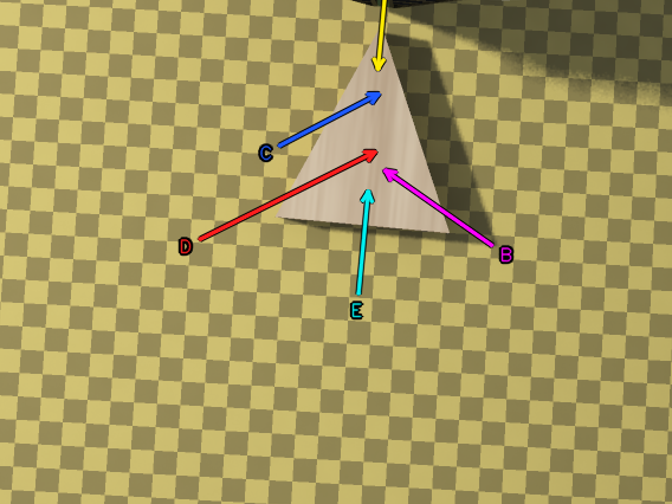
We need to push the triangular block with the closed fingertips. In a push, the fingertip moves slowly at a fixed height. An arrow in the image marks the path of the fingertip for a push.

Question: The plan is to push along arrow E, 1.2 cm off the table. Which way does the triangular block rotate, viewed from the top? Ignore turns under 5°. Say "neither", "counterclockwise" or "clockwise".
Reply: neither
